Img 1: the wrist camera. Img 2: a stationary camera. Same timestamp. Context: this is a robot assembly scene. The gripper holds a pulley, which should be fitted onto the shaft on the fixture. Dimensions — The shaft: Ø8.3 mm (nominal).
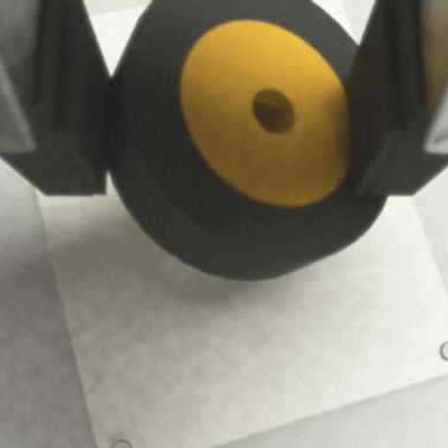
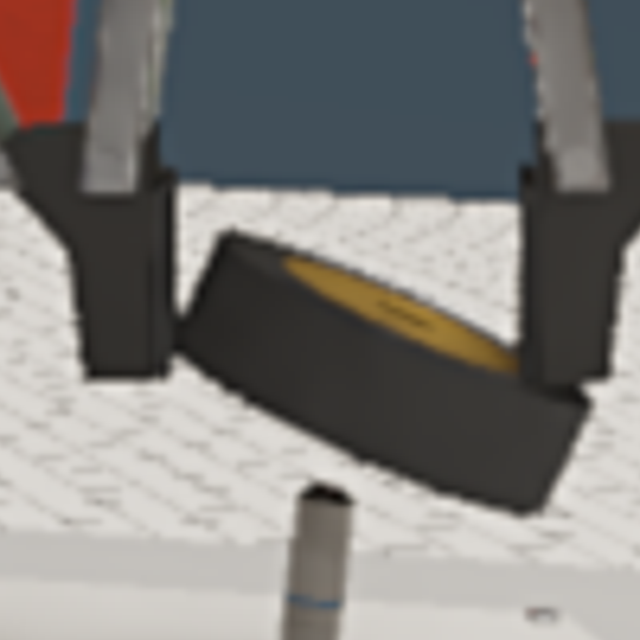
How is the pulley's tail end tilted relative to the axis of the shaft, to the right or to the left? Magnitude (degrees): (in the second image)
17.9° right
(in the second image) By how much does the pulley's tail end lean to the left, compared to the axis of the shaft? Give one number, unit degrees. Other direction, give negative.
-17.9
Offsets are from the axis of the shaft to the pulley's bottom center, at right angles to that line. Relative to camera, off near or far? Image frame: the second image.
Near
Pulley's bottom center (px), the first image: (234, 149)
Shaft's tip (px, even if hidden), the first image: (216, 131)
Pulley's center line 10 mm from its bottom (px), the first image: (258, 126)
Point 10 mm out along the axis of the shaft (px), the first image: (221, 108)
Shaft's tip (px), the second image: (327, 484)
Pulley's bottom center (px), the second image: (354, 427)
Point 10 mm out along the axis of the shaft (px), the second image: (336, 410)
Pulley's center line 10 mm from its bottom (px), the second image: (386, 358)
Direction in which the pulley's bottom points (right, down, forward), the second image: [-0.40, 0.90, 0.18]
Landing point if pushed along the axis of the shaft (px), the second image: (345, 499)
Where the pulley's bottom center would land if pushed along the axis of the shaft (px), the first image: (228, 168)
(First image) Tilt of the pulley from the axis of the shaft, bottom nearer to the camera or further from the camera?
Nearer
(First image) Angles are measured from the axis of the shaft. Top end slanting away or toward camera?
away
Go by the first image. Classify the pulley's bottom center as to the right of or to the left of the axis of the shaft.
Right
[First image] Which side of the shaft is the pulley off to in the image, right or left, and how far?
Right, 4.4 mm
